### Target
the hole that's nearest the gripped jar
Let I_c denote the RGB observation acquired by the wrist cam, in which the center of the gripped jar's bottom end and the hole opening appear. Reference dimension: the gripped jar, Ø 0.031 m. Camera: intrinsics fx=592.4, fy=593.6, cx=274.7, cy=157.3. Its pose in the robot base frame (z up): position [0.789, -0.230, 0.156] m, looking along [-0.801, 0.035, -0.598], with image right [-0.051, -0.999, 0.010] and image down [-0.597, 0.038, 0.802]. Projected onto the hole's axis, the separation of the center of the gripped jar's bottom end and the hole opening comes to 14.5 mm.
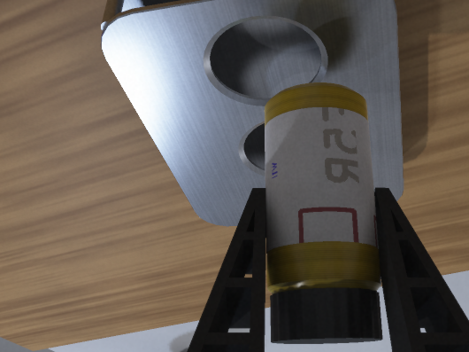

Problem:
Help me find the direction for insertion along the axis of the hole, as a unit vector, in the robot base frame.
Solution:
[0.00, 0.00, -1.00]

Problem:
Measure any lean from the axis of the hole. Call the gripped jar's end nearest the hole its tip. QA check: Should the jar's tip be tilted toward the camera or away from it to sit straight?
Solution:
The tip should be tilted 16.8° away from the camera.

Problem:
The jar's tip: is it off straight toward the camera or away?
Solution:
Toward, by 16.8°.

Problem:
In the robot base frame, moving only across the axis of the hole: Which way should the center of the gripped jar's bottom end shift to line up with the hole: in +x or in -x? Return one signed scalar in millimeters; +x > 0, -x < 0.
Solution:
+2.7

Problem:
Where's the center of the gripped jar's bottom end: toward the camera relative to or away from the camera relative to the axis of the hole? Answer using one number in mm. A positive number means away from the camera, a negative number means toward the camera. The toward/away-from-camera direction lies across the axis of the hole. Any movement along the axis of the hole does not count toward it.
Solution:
+2.6

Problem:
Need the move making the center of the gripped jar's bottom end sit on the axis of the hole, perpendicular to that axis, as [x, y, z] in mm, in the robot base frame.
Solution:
[2.7, 14.9, 0.0]

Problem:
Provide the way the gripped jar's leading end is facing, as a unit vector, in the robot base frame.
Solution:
[0.29, 0.00, -0.96]
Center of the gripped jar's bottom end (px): (315, 102)
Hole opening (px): (265, 64)
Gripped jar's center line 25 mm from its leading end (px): (318, 181)
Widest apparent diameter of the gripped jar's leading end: 89 px
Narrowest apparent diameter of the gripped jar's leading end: 38 px
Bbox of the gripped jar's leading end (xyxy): [271, 82, 359, 120]
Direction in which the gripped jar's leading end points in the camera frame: [-0.02, -0.94, 0.34]
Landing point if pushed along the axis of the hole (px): (312, 68)
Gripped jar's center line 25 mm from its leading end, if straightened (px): (319, 169)
